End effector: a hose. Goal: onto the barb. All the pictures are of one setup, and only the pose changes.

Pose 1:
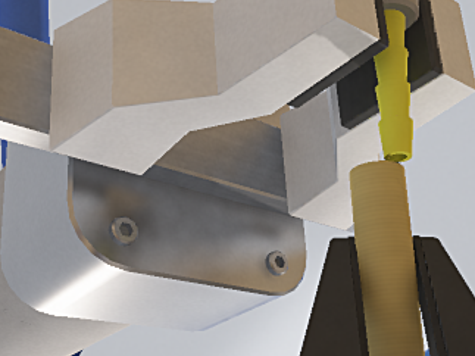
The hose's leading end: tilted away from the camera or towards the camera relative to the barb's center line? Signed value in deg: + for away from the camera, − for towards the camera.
-3
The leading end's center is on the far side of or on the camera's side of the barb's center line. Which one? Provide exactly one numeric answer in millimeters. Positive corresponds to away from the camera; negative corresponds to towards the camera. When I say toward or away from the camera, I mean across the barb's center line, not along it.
3.2
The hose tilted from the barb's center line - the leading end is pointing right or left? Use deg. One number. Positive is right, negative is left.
-2
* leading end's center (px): (376, 169)

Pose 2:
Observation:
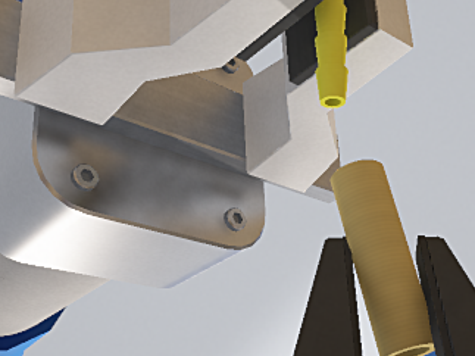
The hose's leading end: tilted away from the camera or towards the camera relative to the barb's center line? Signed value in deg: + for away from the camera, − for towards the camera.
4
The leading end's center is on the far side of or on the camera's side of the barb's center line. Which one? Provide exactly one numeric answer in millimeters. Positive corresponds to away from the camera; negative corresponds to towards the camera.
-0.4
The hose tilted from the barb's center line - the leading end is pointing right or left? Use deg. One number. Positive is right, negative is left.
-13
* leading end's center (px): (356, 172)

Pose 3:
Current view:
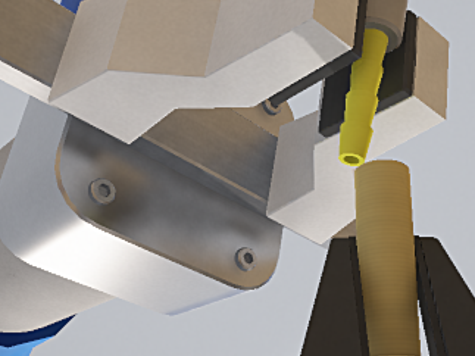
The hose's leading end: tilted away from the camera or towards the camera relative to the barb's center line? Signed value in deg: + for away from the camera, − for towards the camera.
-4
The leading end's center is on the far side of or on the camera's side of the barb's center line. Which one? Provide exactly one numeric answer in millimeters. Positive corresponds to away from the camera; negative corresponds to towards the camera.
-2.4
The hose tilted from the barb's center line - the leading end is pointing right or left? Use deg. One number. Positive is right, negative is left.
-11
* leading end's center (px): (381, 169)

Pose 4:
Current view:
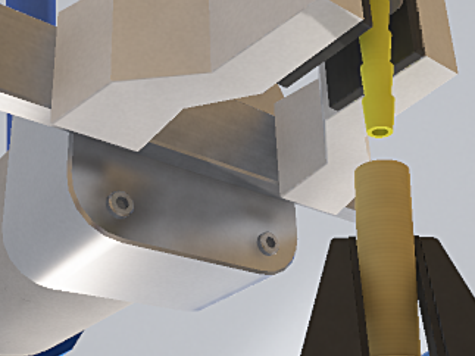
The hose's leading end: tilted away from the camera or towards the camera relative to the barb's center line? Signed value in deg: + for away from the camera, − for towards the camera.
0
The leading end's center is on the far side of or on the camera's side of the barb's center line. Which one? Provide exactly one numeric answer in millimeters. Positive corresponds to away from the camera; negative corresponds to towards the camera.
0.0
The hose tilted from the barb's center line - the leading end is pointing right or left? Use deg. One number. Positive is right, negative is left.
0
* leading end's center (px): (381, 169)

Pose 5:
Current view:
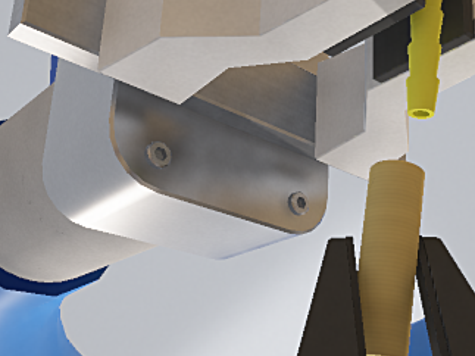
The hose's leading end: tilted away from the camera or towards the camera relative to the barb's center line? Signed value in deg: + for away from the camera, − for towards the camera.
5
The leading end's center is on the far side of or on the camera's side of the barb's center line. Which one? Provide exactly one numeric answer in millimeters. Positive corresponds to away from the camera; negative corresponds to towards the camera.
-0.4
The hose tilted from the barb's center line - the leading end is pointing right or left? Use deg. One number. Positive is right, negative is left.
2
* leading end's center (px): (397, 170)

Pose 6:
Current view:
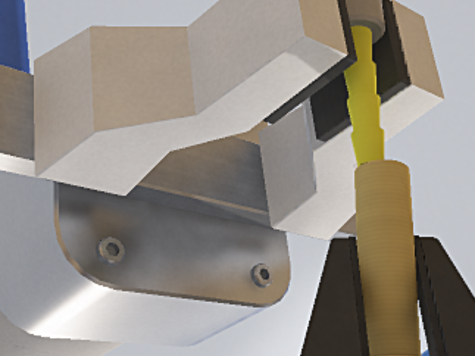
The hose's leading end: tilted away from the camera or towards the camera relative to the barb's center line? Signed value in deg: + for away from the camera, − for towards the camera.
1
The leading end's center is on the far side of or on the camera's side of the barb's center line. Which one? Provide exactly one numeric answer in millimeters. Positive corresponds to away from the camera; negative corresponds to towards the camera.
-0.3
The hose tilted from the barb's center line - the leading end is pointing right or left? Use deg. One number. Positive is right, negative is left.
4
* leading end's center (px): (381, 169)

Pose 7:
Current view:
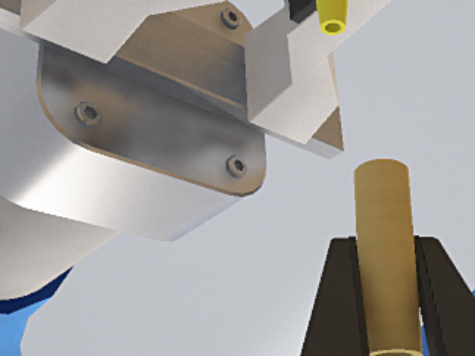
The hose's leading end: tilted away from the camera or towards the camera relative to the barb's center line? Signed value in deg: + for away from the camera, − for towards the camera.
3
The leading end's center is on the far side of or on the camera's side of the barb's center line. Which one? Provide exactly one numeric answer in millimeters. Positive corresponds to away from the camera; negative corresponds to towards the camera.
2.6
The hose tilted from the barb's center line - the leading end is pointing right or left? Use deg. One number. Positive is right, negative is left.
0
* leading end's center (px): (381, 170)

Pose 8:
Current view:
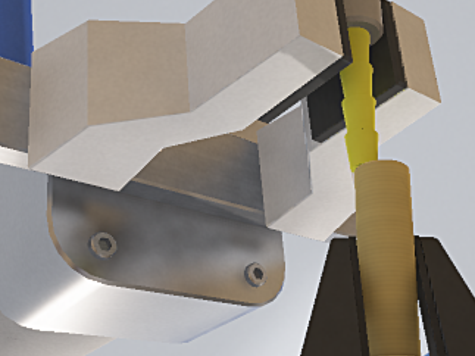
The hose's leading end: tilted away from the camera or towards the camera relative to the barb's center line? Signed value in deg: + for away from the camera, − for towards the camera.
0
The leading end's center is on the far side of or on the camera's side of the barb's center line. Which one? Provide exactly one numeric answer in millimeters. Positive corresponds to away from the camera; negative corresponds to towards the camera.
0.3
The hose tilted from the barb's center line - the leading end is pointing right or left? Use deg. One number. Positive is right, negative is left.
2
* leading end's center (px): (381, 169)
